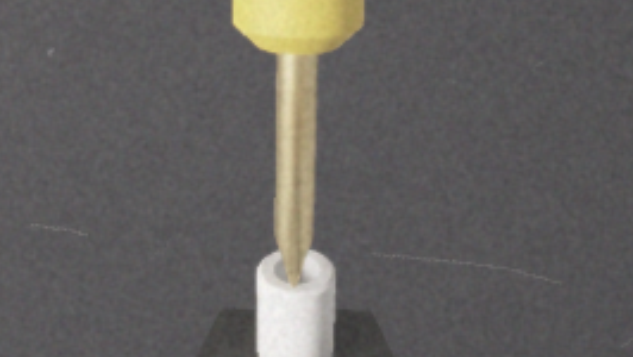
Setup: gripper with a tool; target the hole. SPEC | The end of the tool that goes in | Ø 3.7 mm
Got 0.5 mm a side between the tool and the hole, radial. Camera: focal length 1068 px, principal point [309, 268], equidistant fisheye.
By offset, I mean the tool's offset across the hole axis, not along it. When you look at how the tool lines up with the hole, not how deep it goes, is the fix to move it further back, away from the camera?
Yes
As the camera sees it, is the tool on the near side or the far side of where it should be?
the near side
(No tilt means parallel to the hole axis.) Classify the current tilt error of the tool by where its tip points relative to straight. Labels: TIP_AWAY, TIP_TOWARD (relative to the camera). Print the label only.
TIP_TOWARD
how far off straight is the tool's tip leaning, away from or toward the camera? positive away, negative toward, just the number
-11°
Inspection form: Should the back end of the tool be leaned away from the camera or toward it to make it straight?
The back end should be leaned 11° toward the camera.
